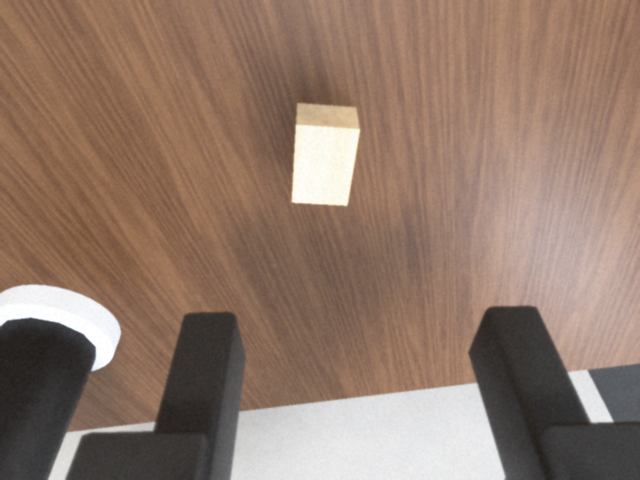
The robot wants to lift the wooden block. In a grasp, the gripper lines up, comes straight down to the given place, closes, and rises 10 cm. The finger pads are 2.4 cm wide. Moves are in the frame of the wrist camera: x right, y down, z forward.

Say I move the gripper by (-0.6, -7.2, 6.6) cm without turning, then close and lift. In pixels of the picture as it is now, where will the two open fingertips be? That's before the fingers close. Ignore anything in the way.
(254, 137) and (405, 134)

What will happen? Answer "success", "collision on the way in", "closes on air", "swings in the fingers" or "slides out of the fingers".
closes on air

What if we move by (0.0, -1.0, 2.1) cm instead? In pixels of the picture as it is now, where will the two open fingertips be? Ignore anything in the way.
(253, 290) and (451, 286)

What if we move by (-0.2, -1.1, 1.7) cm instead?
(244, 289) and (449, 284)
